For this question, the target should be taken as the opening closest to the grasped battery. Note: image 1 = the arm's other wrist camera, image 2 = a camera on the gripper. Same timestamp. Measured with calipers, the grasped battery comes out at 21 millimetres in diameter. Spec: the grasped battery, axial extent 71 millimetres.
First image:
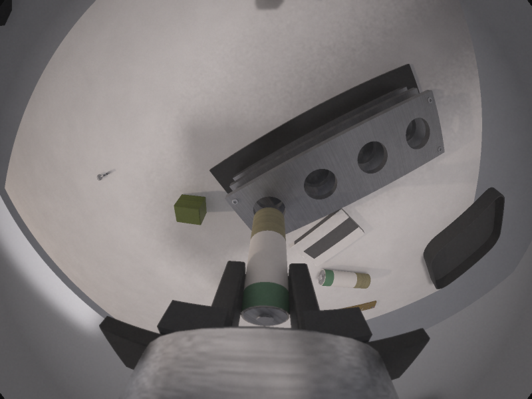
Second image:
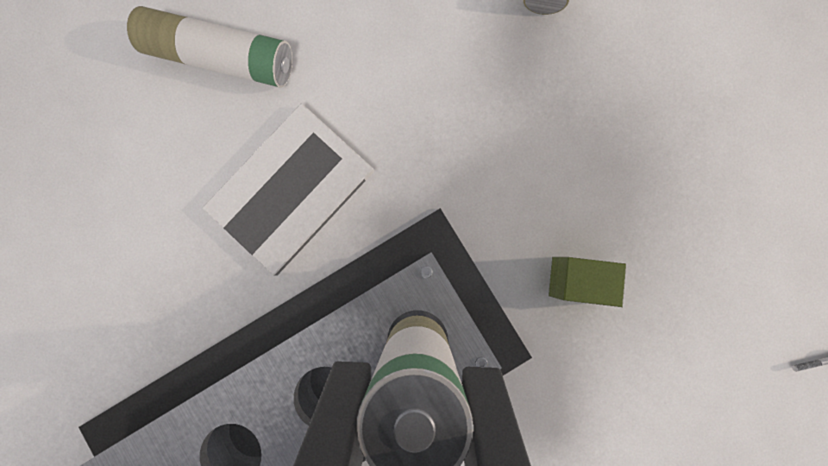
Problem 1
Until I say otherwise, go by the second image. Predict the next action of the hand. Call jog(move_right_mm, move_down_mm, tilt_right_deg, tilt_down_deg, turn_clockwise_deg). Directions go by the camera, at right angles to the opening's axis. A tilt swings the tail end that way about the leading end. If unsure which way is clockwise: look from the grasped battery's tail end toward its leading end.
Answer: jog(-0.1, 0.6, 0, 0, 0)
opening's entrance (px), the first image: (269, 210)
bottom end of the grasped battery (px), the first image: (268, 220)
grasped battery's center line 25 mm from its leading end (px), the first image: (268, 246)
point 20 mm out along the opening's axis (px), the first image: (268, 228)
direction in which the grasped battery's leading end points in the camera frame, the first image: [0.03, -0.52, 0.85]
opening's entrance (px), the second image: (417, 341)
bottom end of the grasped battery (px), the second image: (417, 345)
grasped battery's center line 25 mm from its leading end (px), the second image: (416, 364)
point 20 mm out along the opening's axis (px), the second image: (417, 353)
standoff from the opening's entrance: 10.5 mm
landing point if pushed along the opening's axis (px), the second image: (417, 339)
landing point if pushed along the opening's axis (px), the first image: (269, 211)
